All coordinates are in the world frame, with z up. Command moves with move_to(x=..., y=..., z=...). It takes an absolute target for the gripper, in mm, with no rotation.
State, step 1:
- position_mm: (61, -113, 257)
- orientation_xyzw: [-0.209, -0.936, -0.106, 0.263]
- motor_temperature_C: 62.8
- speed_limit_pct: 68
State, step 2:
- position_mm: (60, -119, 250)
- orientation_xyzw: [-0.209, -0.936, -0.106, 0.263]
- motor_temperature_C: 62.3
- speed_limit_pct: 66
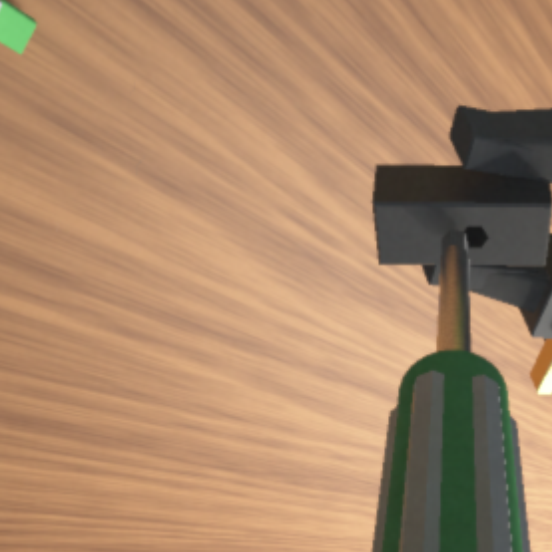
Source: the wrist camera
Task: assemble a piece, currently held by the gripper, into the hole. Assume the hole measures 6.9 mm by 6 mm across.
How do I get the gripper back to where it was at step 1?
move_to(x=61, y=-113, z=257)
